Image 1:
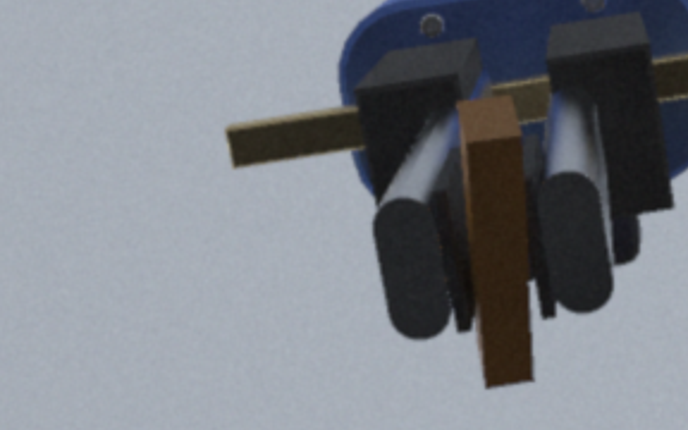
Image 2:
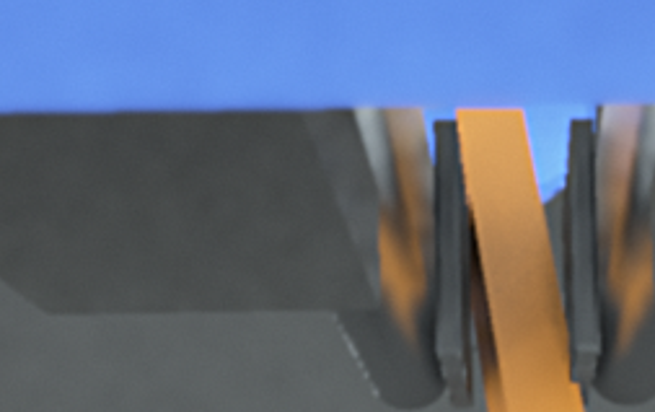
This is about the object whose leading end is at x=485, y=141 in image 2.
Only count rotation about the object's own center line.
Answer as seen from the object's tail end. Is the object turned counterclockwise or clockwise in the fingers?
clockwise
